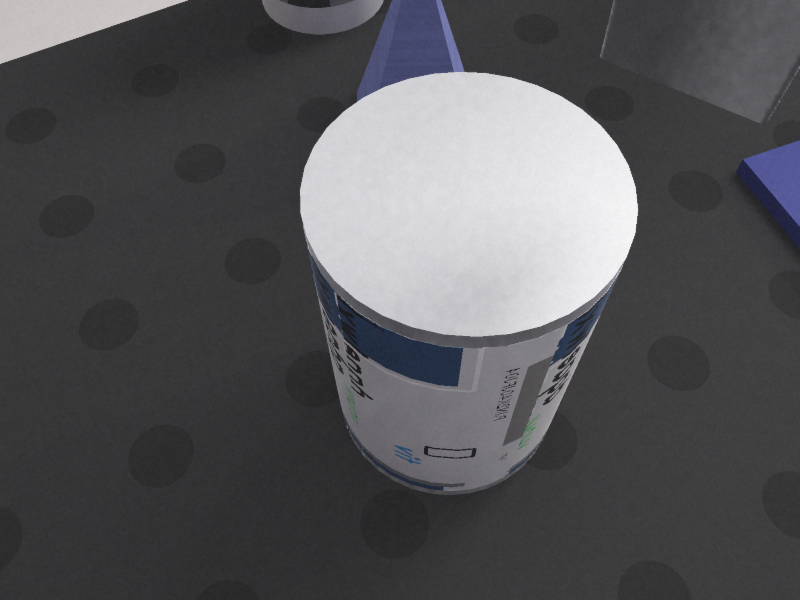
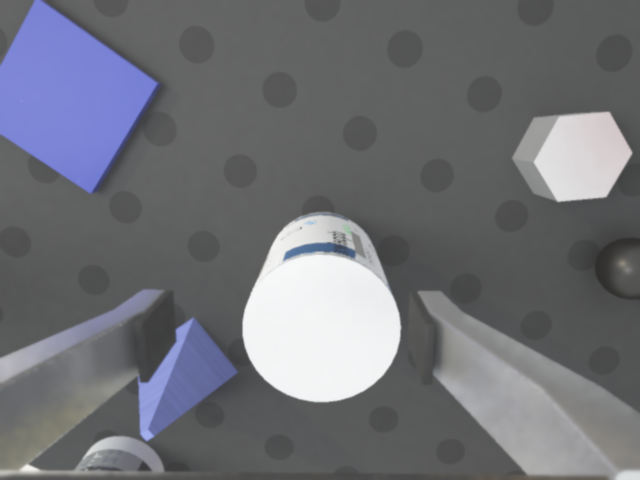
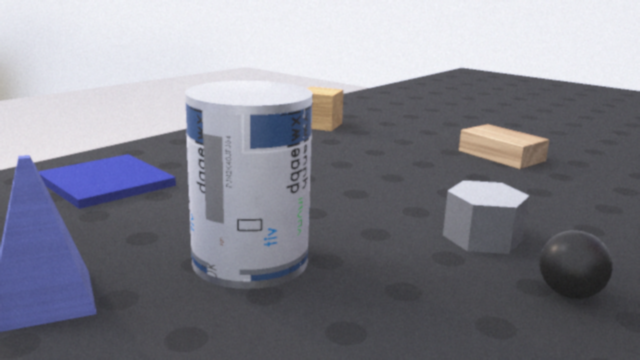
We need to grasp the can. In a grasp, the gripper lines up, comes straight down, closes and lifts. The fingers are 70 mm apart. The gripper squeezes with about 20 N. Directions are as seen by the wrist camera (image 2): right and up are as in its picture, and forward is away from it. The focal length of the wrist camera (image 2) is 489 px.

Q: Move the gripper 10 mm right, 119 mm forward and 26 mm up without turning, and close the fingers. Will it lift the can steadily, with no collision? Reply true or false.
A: false

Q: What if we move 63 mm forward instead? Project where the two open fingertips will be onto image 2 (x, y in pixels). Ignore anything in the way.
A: (218, 293) and (381, 293)

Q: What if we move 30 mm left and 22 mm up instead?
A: (76, 244) and (308, 244)

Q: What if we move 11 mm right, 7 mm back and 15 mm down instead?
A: (205, 371) and (449, 373)

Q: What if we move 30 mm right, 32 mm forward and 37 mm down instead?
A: (282, 404) and (473, 405)

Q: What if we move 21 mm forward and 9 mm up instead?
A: (193, 279) and (397, 280)

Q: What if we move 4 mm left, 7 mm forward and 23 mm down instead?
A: (170, 385) and (392, 386)

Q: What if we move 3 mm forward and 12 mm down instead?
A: (178, 352) and (406, 354)

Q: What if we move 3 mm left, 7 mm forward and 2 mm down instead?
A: (173, 318) and (395, 319)
